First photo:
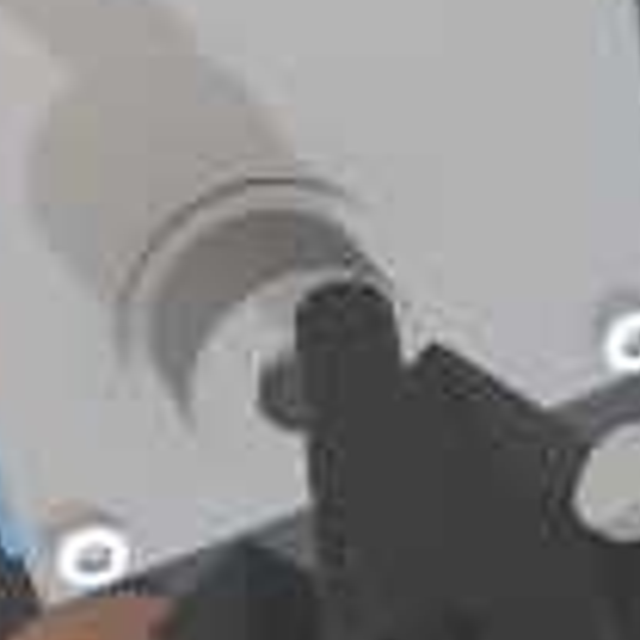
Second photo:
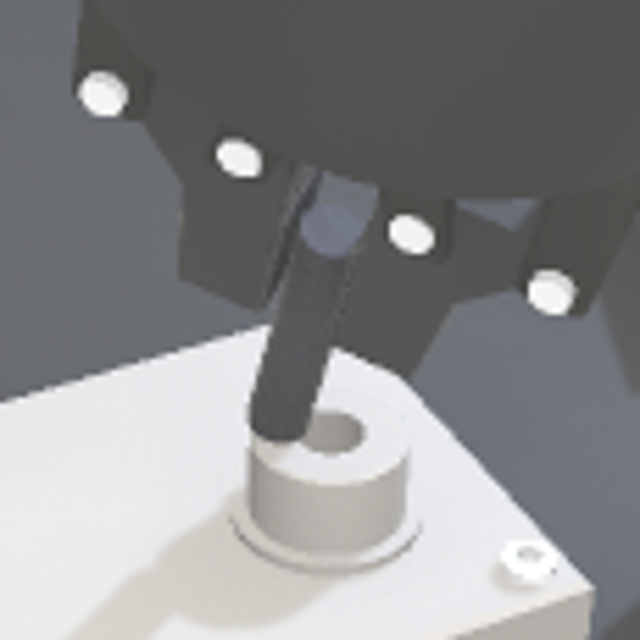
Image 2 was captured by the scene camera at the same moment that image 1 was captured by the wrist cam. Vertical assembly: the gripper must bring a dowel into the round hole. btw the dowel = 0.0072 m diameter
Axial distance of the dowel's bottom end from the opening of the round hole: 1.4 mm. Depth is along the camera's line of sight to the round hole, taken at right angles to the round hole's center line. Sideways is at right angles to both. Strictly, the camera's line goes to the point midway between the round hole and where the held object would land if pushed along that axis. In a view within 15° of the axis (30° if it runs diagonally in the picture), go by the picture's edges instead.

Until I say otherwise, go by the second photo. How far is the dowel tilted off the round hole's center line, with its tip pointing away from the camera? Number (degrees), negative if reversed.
+14
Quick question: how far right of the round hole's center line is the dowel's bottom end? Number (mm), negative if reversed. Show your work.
Tip at (277, 418), round hole at (330, 432)
Gap along the axis ≈ 1.4 mm
Pushed straight in, it lands at (277, 428)
Its miss has a component of 52.6 px left
Scale that way ≈ 8.88 px/mm
Offset = 52.6 / 8.88 = 5.9 mm
Answer: -5.9
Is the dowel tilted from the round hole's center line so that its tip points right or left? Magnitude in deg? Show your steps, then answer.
Tip at (277, 418)
30 mm back along its center line: (328, 248)
If it were straight, that would be at (283, 197)
The difference has a component of 46.2 px right
At about 9.45 px/mm, that's 46.2 / 9.45 = 4.9 mm
Its back end leans asin(4.9 / 30) = 9° that way, so its tip points left
Answer: Left, 9°
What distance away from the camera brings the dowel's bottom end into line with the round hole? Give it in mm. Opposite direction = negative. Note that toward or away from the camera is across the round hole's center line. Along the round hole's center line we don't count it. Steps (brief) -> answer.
The second photo: tip at (277, 418), round hole at (330, 432)
The first photo: tip at (344, 321), round hole at (310, 384)
Let g be the gap along the axis, d the offset away from the second photo's camera, and s the offset to the right in the second photo
s ≈ -5.9 mm
In the second photo it looks 1.3 mm out along the axis: 0.79 g + 0.62 d + 0.01 s = 1.3
In the first photo it looks 4.5 mm across the axis (right is positive): 0.69 d - 0.72 s = 4.5
Solving: g = 1.4 mm, d = 0.4 mm
Answer: -0.4
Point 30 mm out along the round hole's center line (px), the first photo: (480, 636)
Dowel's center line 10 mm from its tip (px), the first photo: (356, 407)
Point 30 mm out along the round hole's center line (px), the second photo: (338, 212)
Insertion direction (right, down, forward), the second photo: [-0.06, 0.75, 0.66]
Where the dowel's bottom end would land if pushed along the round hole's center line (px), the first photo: (337, 312)
